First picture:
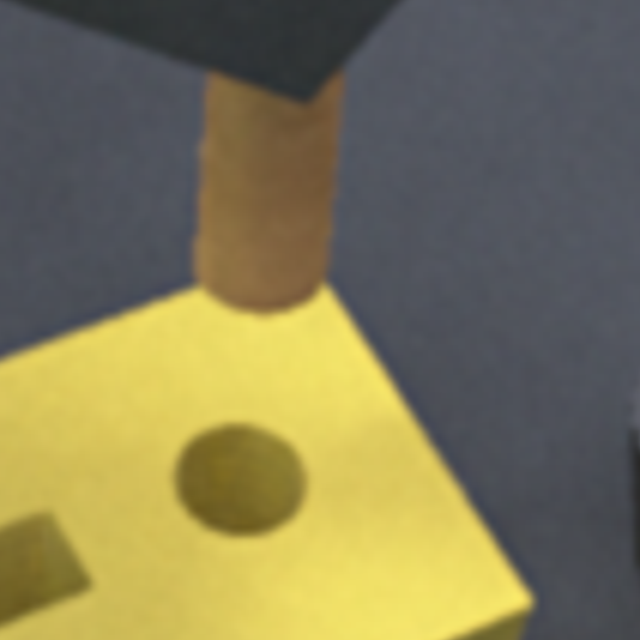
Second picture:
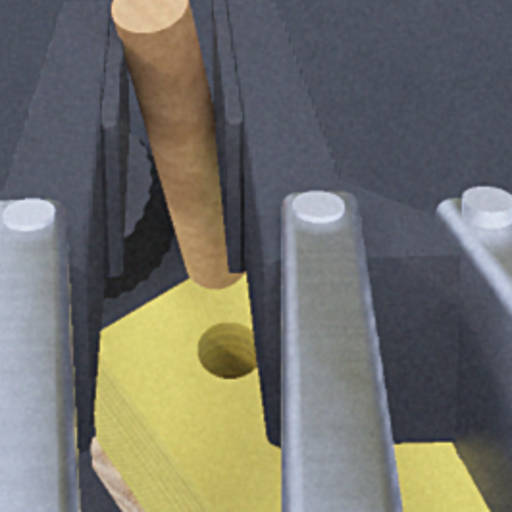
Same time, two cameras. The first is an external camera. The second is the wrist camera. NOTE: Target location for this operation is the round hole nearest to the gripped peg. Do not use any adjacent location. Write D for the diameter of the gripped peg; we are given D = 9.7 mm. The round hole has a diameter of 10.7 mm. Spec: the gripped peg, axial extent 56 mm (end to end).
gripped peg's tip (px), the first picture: [261, 270]
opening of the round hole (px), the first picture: [240, 479]
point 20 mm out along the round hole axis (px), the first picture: [278, 329]
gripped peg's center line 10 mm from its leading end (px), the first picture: [269, 170]
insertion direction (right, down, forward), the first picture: [-0.25, 0.69, 0.68]
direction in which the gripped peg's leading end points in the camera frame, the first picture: [-0.14, 0.81, 0.57]
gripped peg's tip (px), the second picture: [217, 260]
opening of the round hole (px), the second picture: [229, 350]
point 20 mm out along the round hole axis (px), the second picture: [230, 268]
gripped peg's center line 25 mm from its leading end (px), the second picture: [190, 158]
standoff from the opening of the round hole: 0.0243 m
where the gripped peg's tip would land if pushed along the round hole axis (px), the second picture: [217, 361]
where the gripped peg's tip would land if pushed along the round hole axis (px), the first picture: [217, 454]
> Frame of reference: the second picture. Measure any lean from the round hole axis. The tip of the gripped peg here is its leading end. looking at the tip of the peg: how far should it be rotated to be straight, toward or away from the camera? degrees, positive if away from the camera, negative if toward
-6°
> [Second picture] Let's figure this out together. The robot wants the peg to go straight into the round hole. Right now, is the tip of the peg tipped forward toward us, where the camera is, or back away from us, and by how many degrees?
Back away from us, 6 degrees.
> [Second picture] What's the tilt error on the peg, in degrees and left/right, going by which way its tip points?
9° right
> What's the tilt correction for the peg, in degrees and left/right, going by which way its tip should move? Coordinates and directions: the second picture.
9° left
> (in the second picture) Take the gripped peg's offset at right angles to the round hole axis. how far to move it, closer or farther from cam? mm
farther, 2.1 mm
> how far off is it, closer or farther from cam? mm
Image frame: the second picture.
closer, 2.1 mm
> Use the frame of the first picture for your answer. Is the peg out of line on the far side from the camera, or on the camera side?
On the far side from the camera, 1.8 mm.
